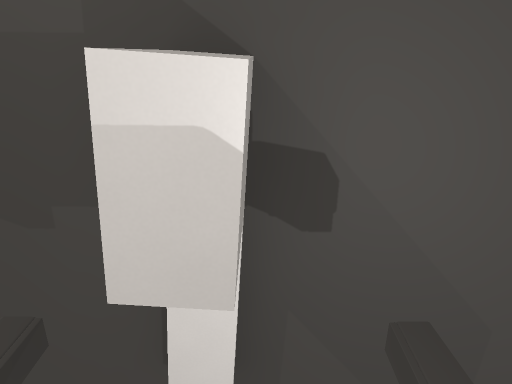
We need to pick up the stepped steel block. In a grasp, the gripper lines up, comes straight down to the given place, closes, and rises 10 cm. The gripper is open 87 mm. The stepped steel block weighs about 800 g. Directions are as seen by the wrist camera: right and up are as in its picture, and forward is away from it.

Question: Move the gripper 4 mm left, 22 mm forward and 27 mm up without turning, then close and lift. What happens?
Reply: It's held firmly, and lifts cleanly.

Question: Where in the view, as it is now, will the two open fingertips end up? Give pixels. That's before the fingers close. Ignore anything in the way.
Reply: (72, 218) and (348, 221)

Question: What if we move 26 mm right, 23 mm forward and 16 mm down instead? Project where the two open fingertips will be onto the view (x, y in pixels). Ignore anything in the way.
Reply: (168, 354) and (442, 358)

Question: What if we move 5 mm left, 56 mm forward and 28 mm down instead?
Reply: (112, 349) and (326, 351)

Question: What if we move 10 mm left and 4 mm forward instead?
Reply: (19, 325) and (344, 329)
